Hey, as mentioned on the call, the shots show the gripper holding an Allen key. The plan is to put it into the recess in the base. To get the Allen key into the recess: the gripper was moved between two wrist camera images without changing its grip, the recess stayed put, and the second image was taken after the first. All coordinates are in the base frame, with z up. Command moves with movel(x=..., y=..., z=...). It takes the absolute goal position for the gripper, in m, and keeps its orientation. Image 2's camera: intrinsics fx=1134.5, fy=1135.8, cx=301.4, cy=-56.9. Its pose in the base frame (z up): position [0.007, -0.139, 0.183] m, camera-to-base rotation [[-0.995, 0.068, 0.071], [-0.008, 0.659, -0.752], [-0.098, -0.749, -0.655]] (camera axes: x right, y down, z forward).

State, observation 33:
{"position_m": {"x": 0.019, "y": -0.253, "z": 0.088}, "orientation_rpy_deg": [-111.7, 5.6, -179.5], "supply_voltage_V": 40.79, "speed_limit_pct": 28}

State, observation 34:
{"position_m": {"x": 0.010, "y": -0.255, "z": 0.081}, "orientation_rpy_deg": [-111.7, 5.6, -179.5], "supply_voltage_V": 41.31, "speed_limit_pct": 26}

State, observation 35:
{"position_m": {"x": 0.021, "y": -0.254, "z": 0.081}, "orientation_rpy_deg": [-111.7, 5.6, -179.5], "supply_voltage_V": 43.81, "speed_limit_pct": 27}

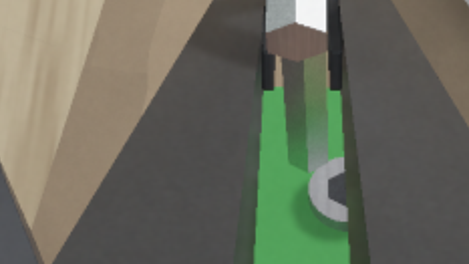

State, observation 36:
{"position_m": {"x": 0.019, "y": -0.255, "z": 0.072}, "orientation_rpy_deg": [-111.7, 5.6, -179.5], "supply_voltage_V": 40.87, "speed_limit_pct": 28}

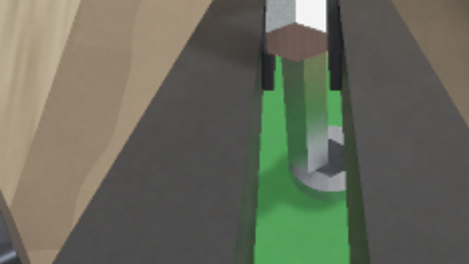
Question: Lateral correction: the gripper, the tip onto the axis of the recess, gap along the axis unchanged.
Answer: movel(x=0.015, y=-0.255, z=0.072)
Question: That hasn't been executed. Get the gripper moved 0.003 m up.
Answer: movel(x=0.019, y=-0.255, z=0.075)
